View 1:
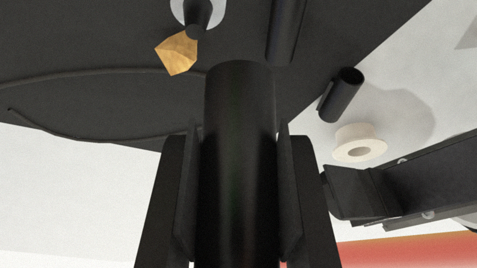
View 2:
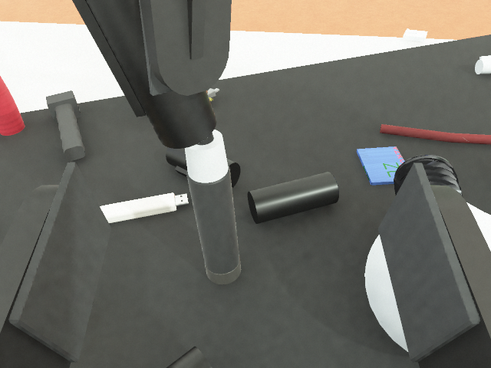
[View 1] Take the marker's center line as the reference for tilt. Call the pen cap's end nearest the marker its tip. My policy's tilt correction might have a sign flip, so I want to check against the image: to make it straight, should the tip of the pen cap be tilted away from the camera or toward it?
The tip should be tilted away from the camera.
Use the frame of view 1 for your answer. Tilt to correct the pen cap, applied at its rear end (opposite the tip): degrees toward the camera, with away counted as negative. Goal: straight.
12°
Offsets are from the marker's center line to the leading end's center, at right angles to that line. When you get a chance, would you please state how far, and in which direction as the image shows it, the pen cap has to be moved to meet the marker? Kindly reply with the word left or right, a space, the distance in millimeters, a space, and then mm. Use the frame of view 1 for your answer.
left 11 mm
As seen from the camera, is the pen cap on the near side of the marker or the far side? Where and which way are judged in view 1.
far
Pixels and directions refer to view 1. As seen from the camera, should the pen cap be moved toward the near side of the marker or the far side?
near
